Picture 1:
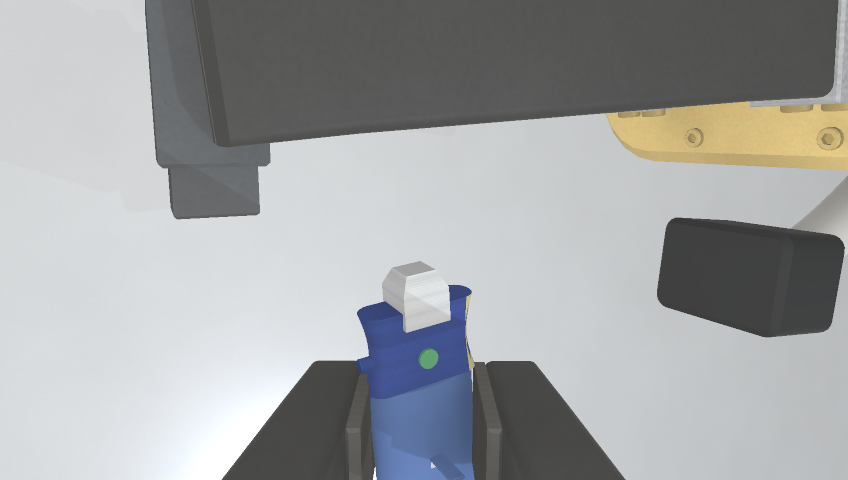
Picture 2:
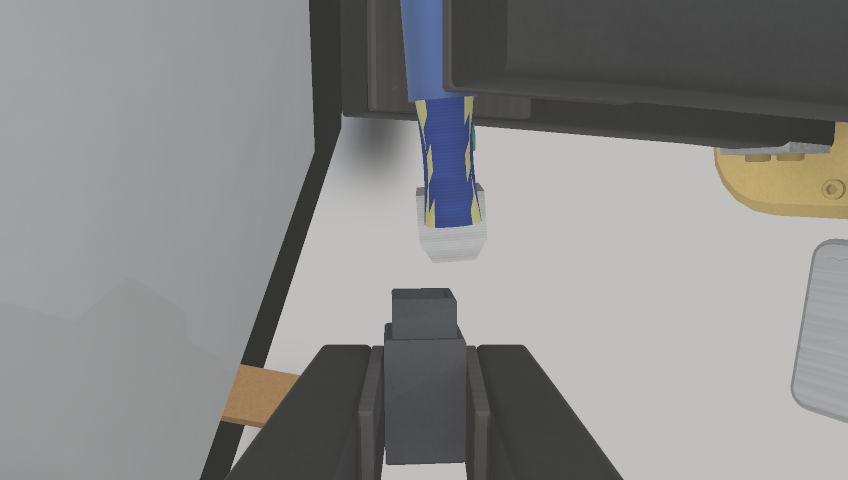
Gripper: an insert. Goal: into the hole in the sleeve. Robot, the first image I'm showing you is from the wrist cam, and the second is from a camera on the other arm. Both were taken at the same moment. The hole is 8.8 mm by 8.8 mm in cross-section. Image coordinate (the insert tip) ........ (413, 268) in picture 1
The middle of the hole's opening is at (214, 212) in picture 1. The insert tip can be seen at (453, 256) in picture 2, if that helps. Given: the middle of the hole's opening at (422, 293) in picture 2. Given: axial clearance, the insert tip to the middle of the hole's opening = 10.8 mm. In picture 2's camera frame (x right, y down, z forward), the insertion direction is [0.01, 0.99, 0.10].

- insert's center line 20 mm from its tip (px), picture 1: (421, 374)
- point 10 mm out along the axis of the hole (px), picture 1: (218, 278)
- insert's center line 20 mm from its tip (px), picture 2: (442, 102)
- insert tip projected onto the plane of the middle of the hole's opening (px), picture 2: (453, 336)
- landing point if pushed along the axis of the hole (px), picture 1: (413, 204)
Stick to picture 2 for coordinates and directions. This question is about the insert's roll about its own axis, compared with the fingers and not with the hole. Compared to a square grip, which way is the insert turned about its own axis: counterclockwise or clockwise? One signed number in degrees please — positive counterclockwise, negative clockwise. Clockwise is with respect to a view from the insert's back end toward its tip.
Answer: -28
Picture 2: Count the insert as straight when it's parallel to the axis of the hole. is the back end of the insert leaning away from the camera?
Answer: no
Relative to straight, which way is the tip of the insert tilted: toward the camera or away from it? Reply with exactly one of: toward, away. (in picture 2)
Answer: away
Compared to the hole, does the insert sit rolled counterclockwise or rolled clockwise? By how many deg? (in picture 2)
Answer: 4 degrees clockwise
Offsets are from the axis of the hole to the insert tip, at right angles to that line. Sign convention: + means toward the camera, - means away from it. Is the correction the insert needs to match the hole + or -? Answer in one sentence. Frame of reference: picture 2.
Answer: The correction is -.
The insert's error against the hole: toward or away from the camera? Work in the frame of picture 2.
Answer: Toward
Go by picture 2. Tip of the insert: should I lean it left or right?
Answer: Left.
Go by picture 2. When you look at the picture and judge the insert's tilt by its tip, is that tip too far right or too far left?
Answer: The tip is too far right.
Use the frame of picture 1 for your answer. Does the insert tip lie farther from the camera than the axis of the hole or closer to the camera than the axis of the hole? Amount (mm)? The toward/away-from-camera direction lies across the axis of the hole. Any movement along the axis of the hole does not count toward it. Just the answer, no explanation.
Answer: 5.5 mm farther
